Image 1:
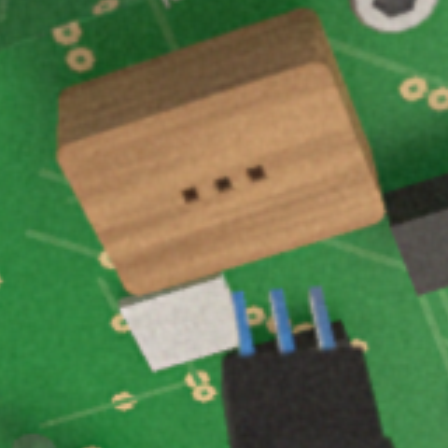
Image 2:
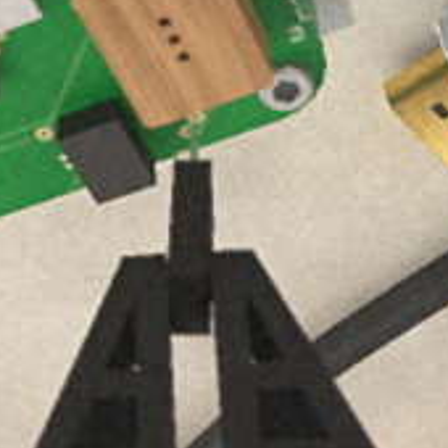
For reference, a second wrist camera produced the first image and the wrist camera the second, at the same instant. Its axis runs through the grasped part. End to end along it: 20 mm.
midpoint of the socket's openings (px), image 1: [222, 184]
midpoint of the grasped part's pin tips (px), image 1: [275, 293]
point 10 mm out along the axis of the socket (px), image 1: [232, 276]
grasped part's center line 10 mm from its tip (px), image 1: [300, 415]
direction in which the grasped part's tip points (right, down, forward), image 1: [-0.07, -0.65, 0.76]
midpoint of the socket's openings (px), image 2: [174, 40]
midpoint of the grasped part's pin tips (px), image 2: [196, 143]
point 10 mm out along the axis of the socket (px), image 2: [179, 101]
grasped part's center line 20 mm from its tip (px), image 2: [188, 303]
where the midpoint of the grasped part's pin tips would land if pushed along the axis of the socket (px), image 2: [189, 58]
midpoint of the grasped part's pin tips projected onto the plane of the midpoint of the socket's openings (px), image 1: [259, 168]
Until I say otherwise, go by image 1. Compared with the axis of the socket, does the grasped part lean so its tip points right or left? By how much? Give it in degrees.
left, 2.8°
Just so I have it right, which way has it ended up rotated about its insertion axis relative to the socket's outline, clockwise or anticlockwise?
Clockwise
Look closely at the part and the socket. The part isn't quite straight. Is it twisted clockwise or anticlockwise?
clockwise
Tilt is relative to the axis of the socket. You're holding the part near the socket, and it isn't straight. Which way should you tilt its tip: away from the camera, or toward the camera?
away
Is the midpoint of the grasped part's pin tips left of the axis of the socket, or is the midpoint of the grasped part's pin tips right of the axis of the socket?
right
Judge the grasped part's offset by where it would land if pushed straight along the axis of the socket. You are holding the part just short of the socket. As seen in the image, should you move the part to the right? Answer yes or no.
No
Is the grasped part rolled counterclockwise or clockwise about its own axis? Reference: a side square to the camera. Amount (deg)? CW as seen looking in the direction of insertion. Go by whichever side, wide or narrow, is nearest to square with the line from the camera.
clockwise, 9.7°
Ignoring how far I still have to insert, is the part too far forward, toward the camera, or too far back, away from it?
It's too far forward.
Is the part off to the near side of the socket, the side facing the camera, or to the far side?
near
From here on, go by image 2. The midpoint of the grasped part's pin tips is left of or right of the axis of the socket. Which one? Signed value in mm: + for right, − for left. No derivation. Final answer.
1.4
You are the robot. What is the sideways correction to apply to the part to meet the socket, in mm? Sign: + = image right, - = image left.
-1.4 mm
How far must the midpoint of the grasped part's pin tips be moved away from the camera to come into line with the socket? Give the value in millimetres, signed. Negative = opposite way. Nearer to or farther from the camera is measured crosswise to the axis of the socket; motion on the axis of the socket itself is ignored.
-2.6
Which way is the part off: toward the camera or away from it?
Away from the camera, 2.6 mm.
